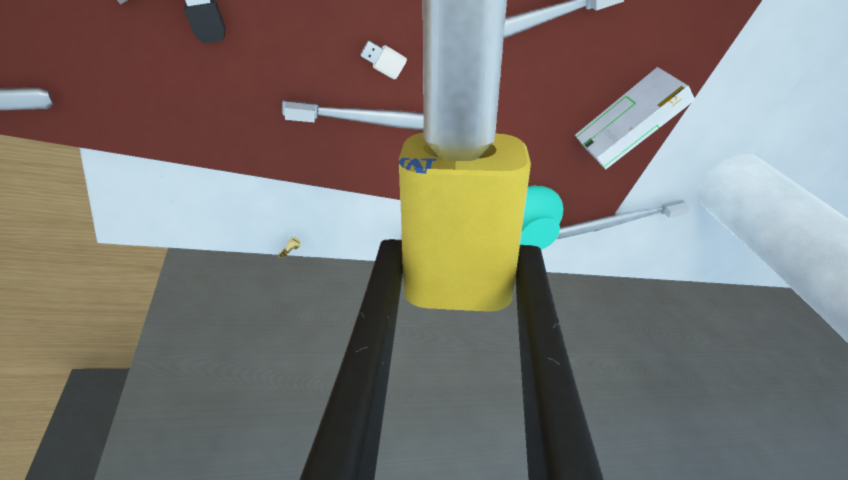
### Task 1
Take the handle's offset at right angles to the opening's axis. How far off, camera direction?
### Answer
4.0 mm too close to the camera.
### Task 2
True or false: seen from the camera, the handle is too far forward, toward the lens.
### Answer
True
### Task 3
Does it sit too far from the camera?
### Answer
No.
